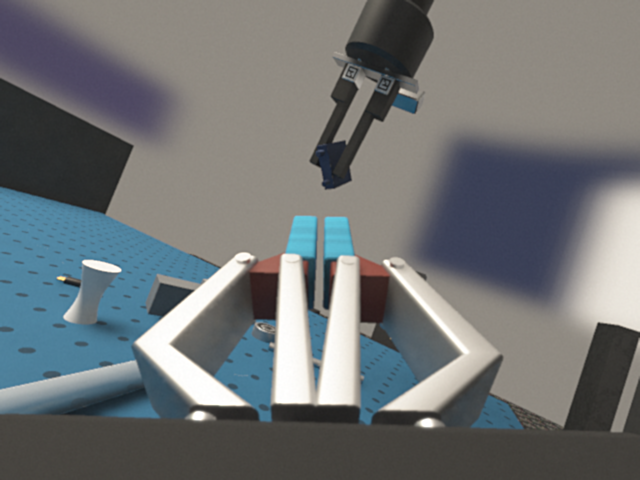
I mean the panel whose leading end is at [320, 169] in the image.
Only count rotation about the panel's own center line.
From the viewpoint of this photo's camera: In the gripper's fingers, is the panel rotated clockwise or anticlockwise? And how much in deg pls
Anticlockwise, 30.6 degrees
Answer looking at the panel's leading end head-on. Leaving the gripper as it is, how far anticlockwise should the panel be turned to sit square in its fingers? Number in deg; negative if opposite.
-30.6
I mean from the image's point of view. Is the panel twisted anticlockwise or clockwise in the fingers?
Anticlockwise
